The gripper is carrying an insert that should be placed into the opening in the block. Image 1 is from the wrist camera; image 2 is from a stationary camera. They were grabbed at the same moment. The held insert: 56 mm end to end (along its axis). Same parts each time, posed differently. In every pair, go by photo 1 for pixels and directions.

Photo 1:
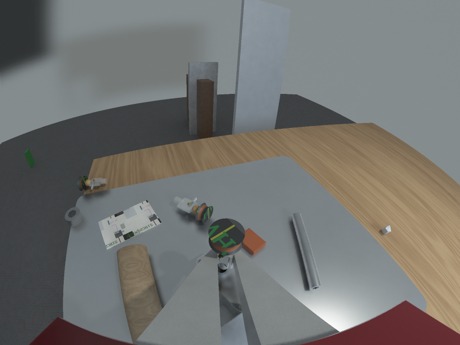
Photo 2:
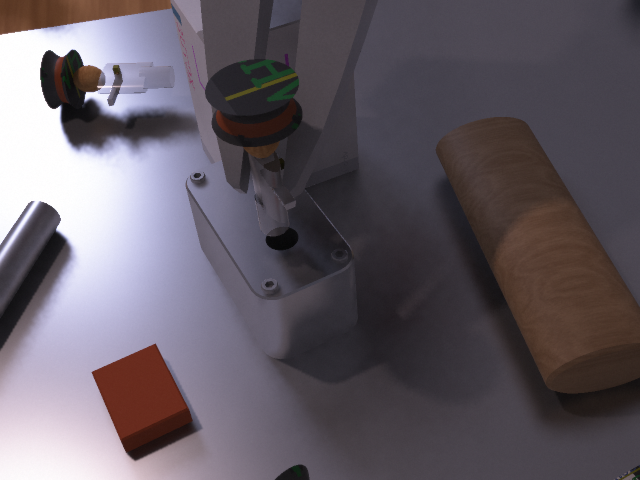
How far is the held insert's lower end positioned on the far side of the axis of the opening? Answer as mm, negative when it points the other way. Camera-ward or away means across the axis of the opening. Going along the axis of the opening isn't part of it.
+0.2
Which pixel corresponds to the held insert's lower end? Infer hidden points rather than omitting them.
[223, 265]
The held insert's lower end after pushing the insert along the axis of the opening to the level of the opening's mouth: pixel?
[223, 267]
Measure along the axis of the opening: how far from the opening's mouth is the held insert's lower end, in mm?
5.5 mm

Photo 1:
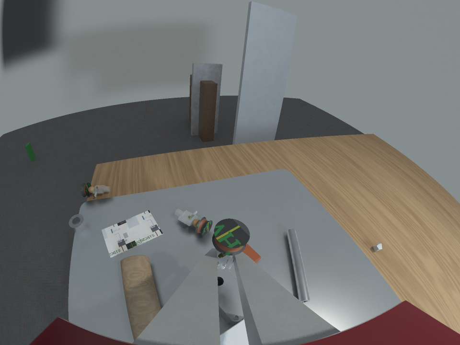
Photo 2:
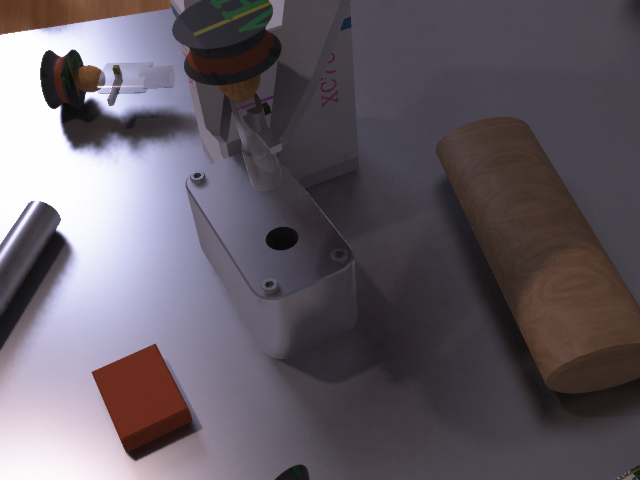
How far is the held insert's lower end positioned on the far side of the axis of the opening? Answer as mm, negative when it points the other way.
+5.1
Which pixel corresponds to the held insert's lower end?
[220, 265]
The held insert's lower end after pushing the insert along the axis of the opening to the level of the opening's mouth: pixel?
[218, 276]
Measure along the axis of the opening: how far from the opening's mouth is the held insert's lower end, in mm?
30.2 mm

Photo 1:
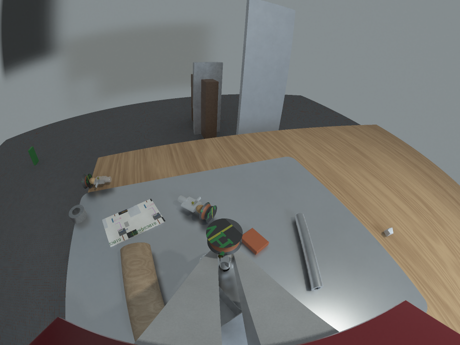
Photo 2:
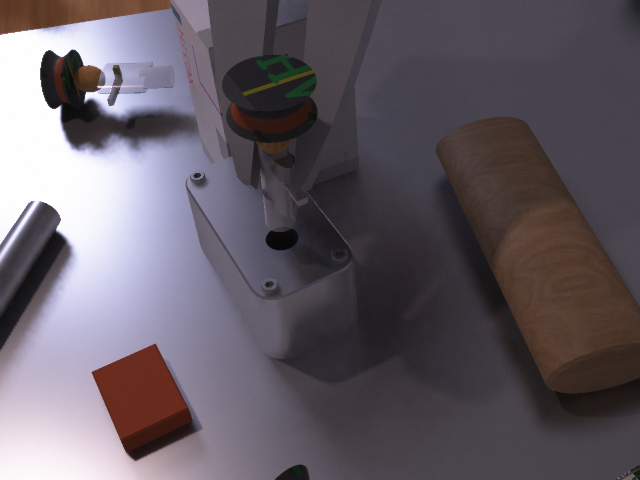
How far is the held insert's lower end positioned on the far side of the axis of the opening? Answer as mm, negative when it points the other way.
-1.4
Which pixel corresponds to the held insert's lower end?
[224, 265]
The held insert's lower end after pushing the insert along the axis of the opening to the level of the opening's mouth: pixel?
[224, 267]
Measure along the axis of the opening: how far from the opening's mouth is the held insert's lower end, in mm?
6.2 mm

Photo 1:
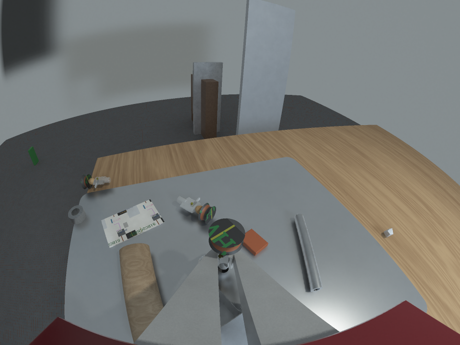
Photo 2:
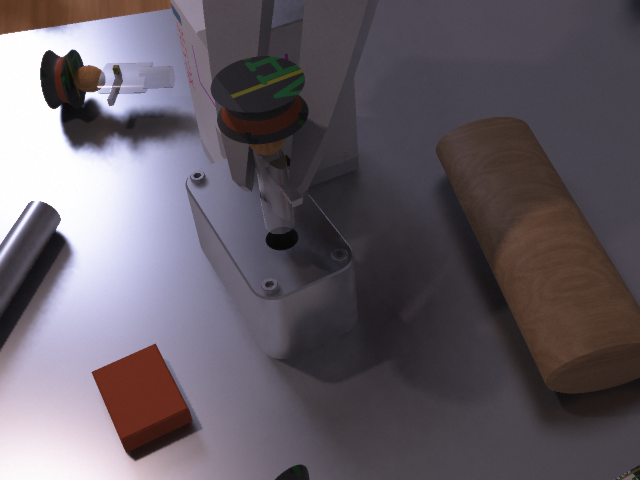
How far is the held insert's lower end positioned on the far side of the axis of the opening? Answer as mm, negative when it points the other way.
-0.3
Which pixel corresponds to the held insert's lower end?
[223, 265]
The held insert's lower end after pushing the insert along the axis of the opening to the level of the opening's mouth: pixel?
[223, 268]
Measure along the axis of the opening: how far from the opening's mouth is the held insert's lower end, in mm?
6.4 mm

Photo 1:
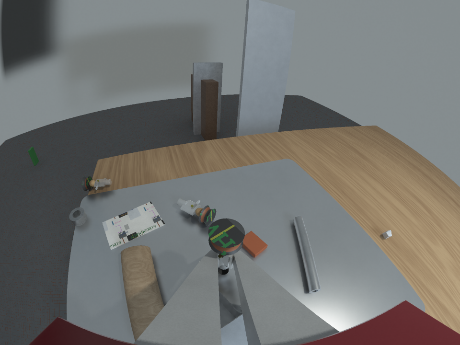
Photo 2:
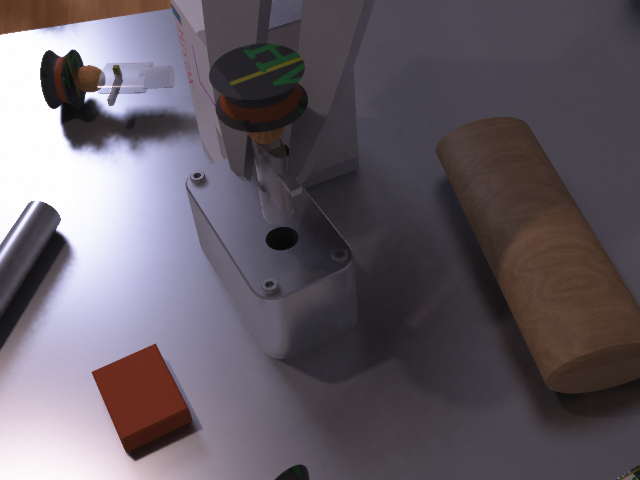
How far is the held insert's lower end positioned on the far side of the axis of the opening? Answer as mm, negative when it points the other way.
0.0
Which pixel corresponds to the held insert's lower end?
[223, 265]
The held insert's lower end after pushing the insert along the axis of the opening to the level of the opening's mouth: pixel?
[223, 269]
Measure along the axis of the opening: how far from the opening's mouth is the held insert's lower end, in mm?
10.9 mm
